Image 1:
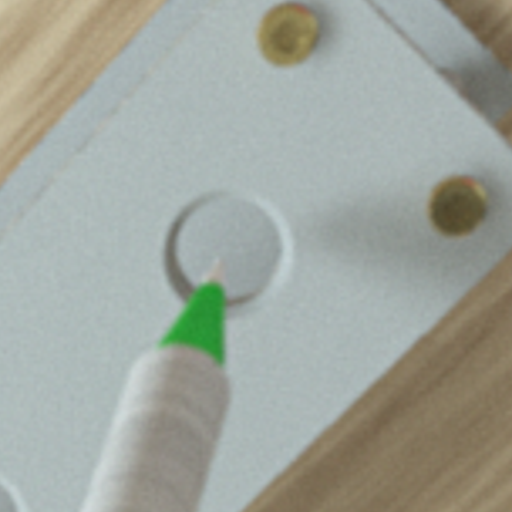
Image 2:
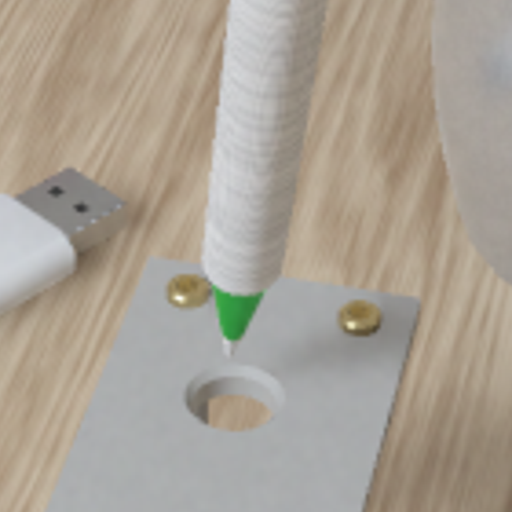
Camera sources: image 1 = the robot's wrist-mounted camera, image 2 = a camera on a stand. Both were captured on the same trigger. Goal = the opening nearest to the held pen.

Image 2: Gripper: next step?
Swing the held pen's rear end 3° left and 19° away from the camera, pivoting on its leading end. Move the held pen 0.6 mm right. Then push it straight in.
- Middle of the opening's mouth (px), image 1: [228, 254]
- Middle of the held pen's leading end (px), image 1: [221, 263]
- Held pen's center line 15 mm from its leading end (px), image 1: [184, 375]
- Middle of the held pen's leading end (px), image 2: [229, 353]
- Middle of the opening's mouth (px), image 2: [234, 397]
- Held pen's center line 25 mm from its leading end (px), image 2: [249, 210]
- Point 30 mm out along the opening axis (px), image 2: [243, 147]
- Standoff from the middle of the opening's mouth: 5.4 mm
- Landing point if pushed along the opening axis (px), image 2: [228, 394]
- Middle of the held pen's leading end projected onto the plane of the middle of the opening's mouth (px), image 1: [224, 246]

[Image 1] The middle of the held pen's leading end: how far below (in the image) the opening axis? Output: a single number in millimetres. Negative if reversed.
-0.6

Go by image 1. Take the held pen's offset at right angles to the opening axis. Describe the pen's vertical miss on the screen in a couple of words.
Too far up
